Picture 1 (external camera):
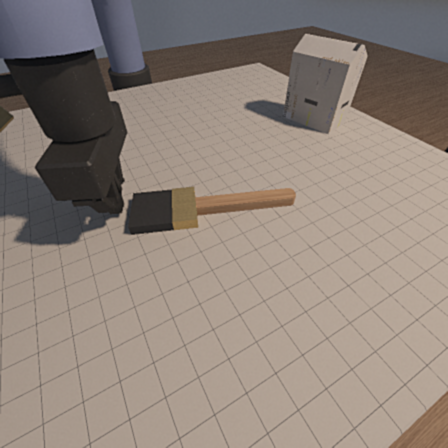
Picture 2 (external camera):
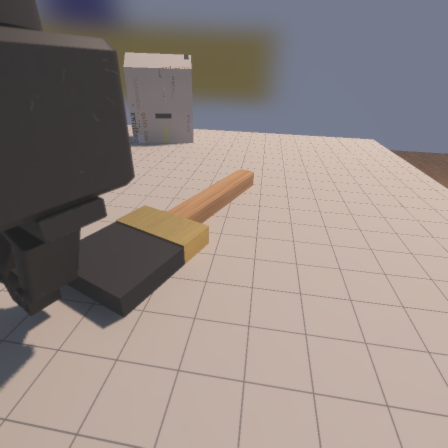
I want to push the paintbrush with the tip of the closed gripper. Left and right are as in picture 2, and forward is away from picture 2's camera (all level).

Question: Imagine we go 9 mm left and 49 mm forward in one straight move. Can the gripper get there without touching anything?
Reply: No
